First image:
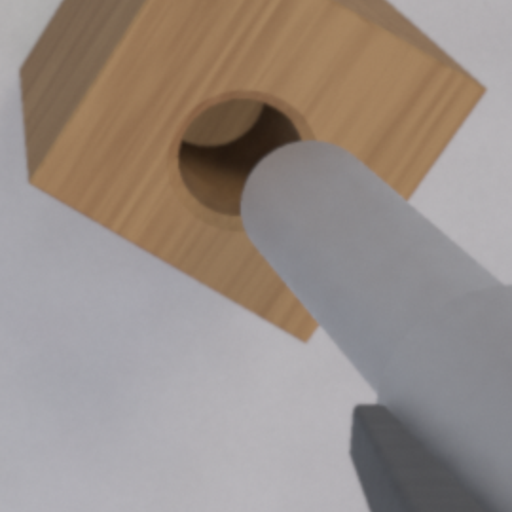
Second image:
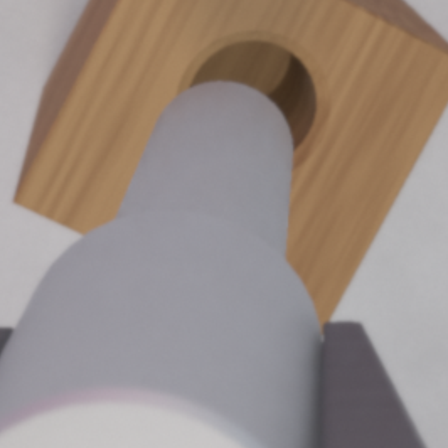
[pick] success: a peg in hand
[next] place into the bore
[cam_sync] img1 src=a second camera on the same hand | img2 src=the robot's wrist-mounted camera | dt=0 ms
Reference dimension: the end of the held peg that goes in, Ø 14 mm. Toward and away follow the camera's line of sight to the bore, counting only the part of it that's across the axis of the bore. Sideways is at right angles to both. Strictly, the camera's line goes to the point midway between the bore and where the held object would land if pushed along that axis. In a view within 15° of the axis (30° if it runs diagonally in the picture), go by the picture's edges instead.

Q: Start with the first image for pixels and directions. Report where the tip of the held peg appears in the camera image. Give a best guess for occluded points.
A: (307, 204)
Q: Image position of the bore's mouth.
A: (242, 161)
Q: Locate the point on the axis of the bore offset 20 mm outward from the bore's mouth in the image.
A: (271, 220)
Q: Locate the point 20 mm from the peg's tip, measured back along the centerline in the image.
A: (375, 273)
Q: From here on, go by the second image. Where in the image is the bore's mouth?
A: (253, 107)
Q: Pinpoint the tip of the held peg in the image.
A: (221, 150)
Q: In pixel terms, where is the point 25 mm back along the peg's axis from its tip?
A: (200, 237)
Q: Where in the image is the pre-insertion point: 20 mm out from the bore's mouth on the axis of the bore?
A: (270, 157)
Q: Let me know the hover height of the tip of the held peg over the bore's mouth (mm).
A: 15 mm
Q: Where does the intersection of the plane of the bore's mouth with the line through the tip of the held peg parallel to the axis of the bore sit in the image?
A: (213, 112)
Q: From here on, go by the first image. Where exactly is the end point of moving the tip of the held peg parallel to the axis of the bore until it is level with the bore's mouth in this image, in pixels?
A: (281, 160)
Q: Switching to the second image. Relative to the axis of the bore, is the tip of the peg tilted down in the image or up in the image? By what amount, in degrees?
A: 0 degrees
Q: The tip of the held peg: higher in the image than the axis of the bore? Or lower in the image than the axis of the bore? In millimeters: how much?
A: 0 mm
